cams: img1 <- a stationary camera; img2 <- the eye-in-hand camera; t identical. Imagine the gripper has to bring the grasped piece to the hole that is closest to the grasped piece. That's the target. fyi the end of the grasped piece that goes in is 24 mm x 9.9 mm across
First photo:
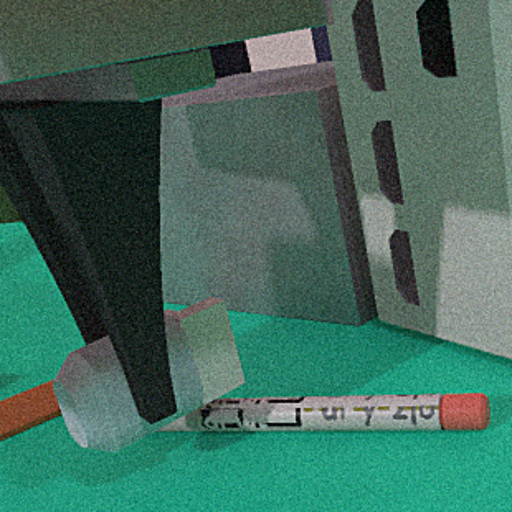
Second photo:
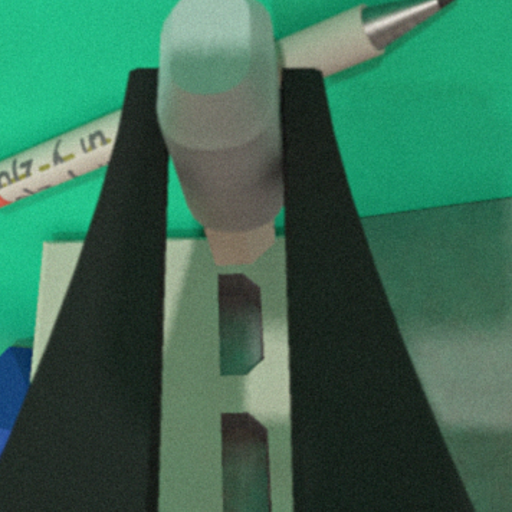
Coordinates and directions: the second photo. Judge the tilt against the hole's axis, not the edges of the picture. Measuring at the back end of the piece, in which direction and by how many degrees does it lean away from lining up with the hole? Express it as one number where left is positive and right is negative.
+7°
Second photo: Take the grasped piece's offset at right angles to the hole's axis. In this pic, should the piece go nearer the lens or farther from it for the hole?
Farther
